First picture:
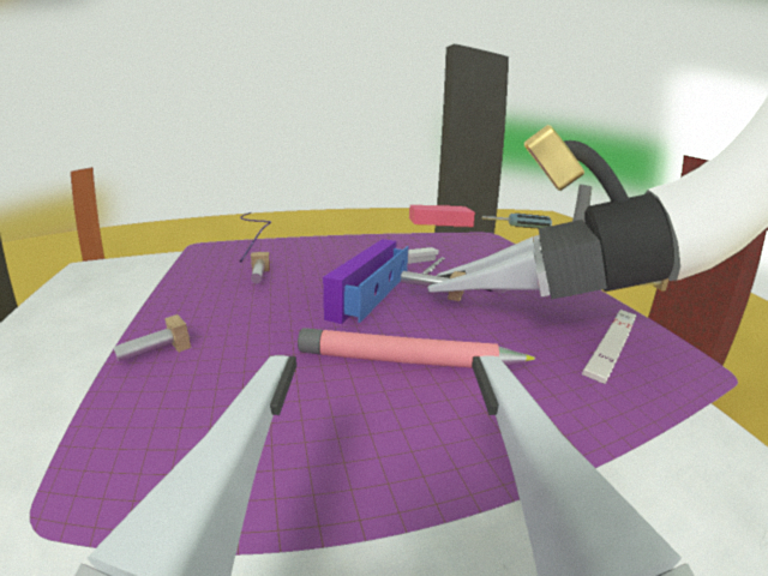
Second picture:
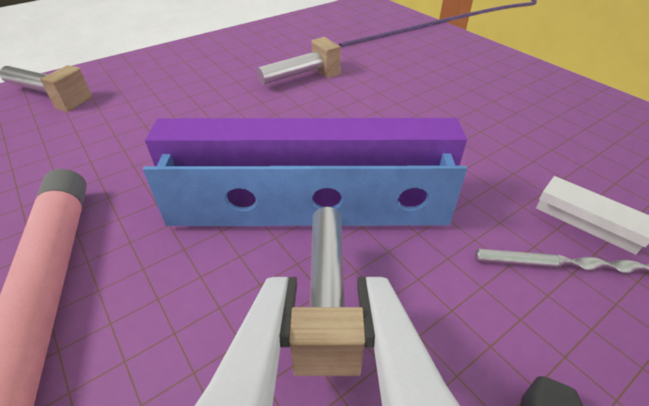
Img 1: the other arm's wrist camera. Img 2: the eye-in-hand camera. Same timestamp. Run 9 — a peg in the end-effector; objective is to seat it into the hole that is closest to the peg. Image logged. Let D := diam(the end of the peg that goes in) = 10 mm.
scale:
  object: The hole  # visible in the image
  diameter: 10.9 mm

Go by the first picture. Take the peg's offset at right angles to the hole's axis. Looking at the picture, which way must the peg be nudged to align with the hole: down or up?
Down
